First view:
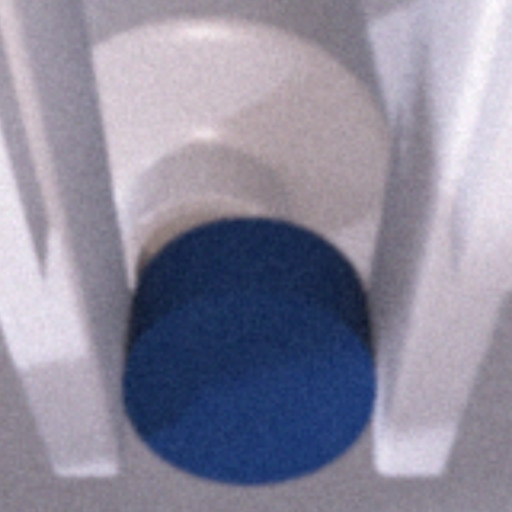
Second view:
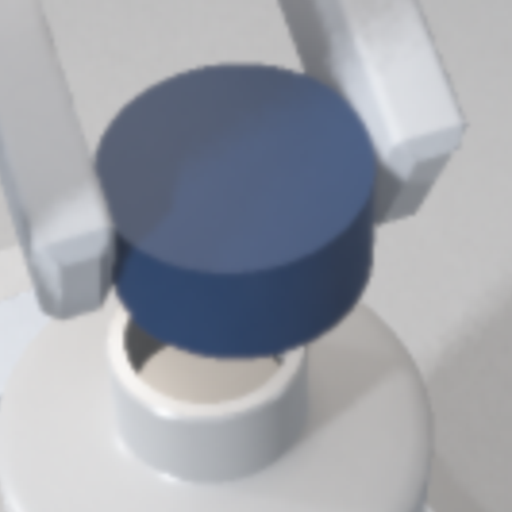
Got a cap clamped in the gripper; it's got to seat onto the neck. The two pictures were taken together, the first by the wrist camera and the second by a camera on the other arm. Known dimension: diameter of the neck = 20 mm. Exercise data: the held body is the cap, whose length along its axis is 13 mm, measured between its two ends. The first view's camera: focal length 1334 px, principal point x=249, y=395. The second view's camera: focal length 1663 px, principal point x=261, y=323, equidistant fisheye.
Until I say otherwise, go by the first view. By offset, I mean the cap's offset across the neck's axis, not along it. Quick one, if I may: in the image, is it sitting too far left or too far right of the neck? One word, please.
right
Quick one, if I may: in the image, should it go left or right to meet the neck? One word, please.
left
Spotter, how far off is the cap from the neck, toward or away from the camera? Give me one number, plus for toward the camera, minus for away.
+1.1 mm
